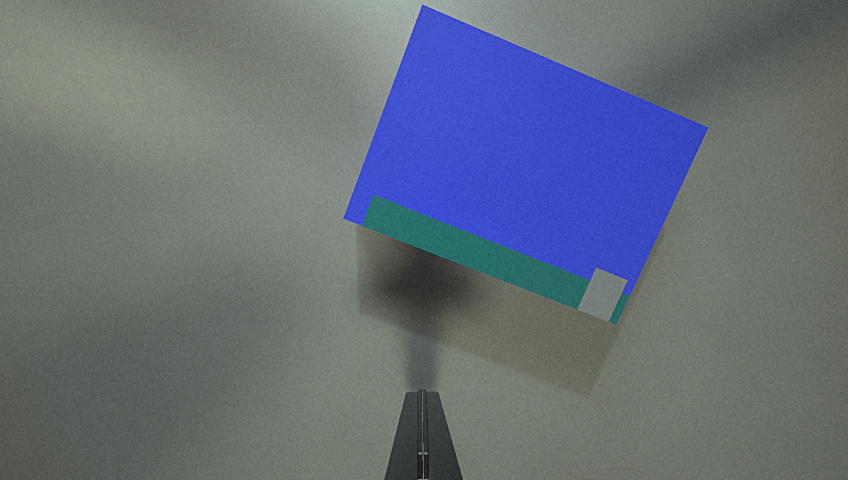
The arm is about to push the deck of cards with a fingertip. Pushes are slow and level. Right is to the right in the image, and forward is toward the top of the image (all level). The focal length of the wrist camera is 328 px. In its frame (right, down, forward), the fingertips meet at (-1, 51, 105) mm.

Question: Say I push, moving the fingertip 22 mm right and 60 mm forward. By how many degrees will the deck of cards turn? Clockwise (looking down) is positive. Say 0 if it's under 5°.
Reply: 0
